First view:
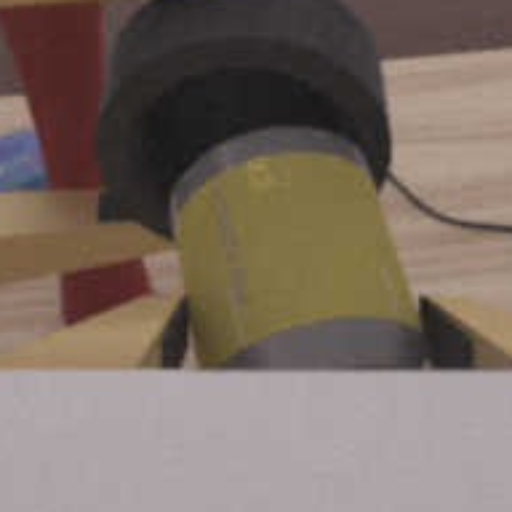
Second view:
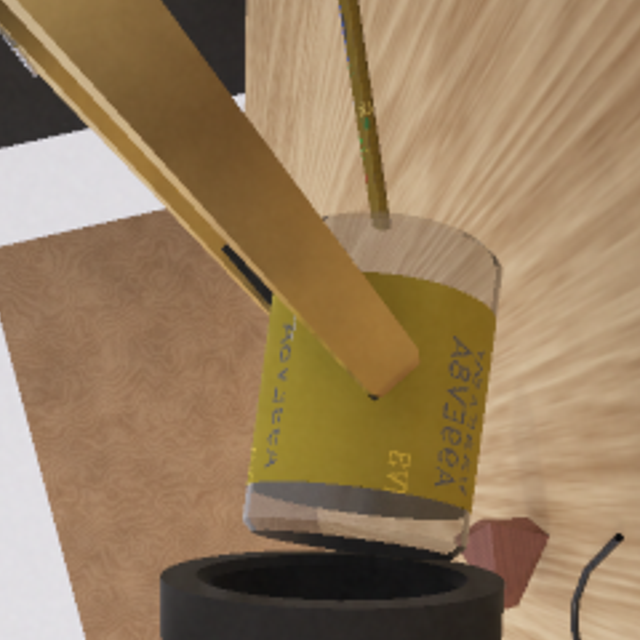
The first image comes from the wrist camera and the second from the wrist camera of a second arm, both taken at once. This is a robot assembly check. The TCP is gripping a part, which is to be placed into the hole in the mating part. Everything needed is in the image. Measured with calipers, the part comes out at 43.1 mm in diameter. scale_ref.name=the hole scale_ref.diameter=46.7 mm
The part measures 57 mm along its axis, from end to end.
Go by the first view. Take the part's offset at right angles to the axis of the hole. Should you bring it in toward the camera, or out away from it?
In toward the camera
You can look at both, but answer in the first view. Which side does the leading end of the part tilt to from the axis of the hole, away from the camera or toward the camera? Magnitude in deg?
7 deg toward
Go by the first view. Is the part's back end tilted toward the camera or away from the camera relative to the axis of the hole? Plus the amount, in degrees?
7 deg away
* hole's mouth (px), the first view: [243, 159]
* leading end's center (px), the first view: [268, 189]
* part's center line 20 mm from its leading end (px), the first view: [288, 266]
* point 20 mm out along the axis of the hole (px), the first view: [242, 228]
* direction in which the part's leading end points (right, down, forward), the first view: [-0.19, -0.80, 0.57]
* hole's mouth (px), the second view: [331, 574]
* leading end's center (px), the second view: [352, 545]
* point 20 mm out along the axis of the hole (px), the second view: [333, 466]
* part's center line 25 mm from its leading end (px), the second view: [369, 417]
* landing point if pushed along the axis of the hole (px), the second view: [351, 569]
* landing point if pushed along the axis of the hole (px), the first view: [268, 173]
